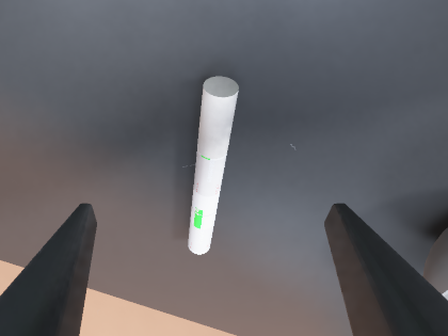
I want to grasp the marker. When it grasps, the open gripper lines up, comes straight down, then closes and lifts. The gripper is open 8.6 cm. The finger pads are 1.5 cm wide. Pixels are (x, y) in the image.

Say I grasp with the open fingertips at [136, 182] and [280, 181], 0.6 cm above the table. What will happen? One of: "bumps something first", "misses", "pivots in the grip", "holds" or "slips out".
holds
